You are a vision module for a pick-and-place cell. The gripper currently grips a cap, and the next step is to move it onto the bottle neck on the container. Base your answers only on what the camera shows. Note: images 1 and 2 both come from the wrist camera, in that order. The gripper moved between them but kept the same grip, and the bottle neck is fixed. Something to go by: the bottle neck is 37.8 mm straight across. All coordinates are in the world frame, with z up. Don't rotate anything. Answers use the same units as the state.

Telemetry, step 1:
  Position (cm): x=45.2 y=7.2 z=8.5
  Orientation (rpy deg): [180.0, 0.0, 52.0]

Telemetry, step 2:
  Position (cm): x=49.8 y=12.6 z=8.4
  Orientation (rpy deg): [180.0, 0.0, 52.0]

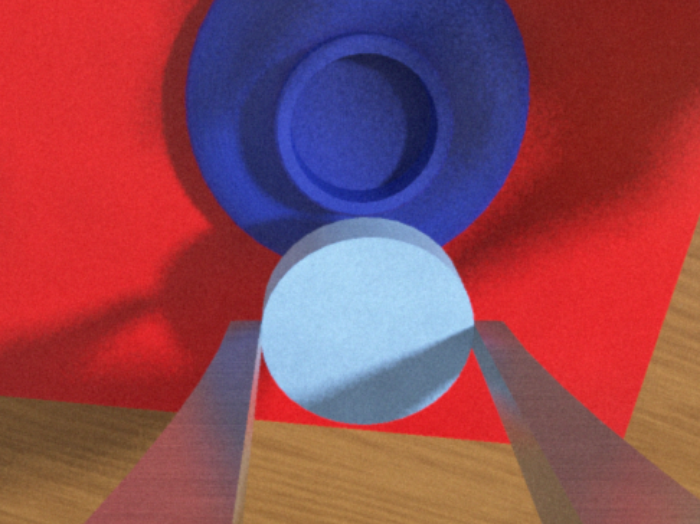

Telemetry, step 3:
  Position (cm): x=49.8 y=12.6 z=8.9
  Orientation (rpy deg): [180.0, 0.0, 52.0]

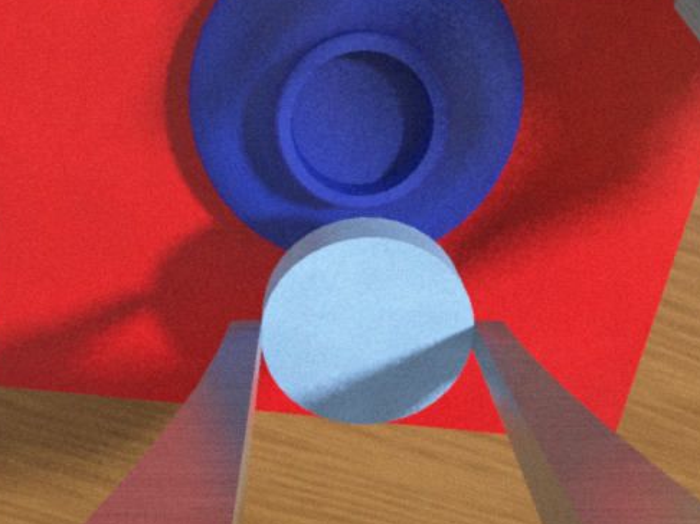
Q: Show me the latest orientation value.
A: [180.0, 0.0, 52.0]
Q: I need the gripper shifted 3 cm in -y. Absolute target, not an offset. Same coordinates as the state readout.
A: x=49.8 y=9.6 z=8.9
